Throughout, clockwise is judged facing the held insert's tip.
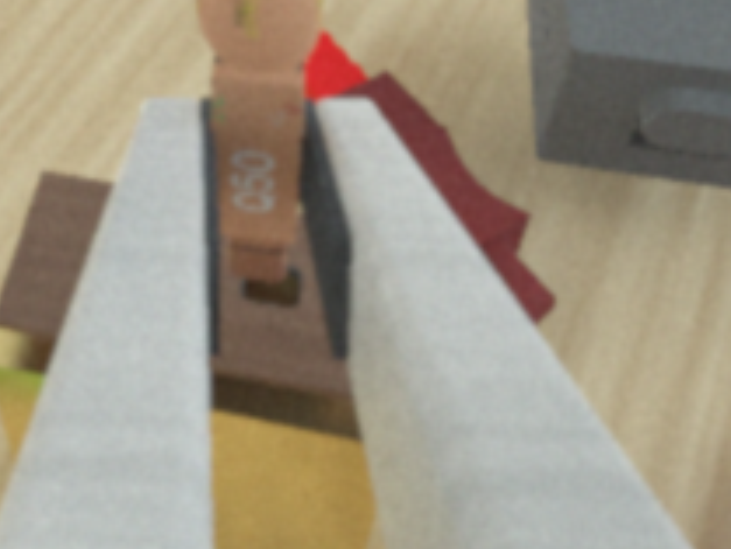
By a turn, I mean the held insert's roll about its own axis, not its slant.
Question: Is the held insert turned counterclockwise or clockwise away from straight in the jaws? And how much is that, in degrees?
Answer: 9 degrees counterclockwise
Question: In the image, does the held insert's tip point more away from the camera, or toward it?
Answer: away
